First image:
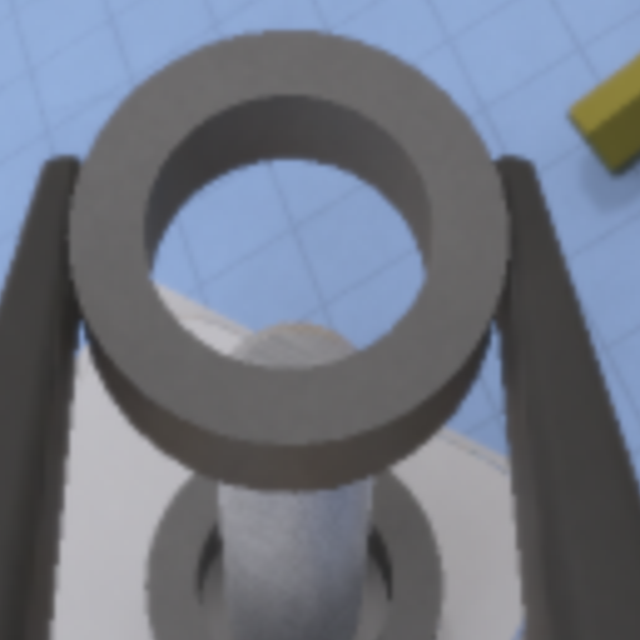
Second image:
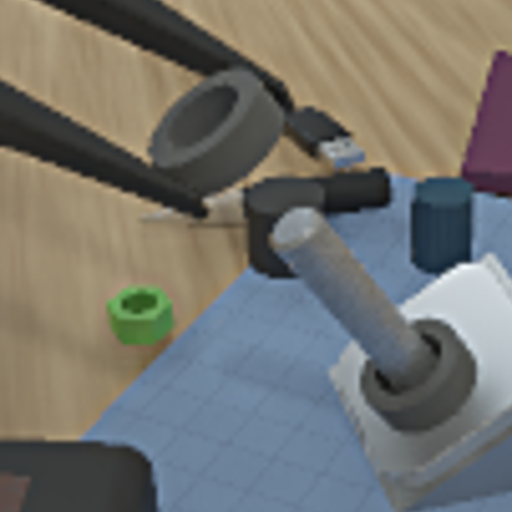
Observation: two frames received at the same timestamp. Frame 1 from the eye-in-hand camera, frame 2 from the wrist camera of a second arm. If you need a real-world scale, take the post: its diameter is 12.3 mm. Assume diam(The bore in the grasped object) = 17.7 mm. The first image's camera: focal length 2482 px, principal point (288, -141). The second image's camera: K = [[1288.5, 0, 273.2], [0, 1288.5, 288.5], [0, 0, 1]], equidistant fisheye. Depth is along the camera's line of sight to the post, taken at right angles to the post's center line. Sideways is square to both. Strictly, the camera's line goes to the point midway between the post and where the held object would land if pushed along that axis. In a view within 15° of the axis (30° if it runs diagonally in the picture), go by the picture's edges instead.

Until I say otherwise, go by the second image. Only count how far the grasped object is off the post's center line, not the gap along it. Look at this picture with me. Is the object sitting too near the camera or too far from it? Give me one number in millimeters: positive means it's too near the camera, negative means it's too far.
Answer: -0.7 mm

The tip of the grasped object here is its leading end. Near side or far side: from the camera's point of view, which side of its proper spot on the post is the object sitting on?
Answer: Far side
